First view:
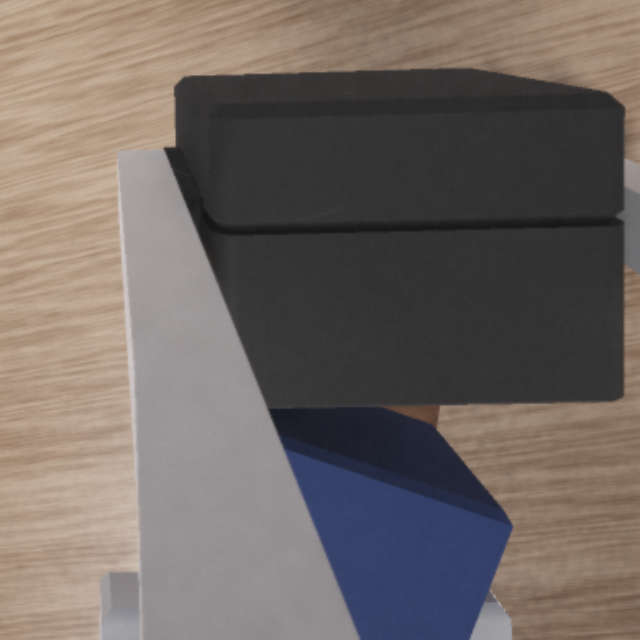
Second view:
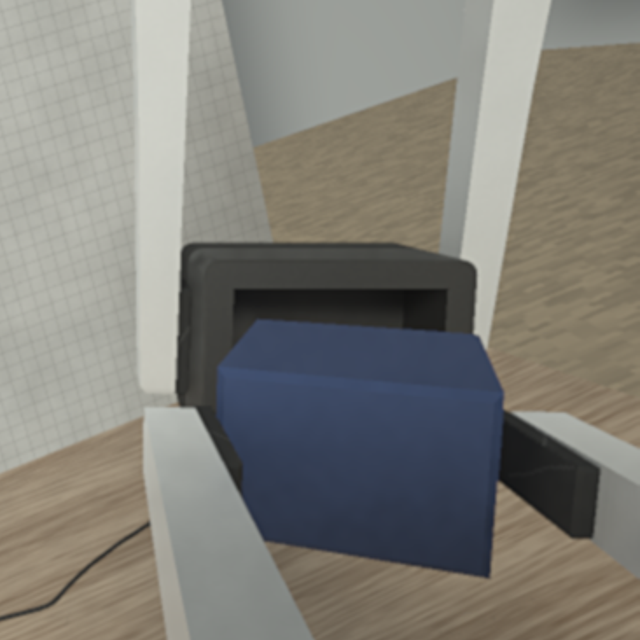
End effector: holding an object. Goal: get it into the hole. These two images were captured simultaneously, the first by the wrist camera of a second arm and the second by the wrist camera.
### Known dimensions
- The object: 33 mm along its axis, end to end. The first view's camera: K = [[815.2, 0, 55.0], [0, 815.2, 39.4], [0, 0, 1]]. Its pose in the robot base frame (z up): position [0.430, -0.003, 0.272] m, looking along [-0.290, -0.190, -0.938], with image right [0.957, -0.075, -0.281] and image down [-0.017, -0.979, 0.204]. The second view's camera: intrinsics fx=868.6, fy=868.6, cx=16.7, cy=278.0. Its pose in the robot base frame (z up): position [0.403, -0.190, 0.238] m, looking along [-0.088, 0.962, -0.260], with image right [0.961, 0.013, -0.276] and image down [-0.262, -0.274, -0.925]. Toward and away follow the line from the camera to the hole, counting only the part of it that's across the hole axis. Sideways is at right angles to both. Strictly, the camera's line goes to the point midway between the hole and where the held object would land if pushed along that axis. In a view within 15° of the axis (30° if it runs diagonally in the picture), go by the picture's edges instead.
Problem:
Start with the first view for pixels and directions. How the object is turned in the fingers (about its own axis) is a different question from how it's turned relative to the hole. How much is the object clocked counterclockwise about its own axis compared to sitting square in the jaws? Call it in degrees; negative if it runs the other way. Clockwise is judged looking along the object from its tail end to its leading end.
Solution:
0
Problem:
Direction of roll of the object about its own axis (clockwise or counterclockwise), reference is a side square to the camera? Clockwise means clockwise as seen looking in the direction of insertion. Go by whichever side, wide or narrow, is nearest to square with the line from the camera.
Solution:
Clockwise
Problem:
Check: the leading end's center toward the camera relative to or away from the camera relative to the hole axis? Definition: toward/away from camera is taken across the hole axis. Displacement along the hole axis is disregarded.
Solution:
Away
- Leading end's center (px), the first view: (361, 428)
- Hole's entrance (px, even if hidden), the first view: (367, 339)
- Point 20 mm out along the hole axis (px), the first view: (369, 498)
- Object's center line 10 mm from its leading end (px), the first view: (333, 501)
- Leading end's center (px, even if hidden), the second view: (359, 394)
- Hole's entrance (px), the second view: (336, 364)
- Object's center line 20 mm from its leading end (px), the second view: (353, 435)
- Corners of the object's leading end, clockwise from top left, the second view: (265, 325), (469, 339), (460, 468), (260, 443)
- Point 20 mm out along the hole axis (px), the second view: (382, 398)
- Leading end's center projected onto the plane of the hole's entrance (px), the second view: (334, 374)
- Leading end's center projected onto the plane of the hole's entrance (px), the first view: (359, 334)
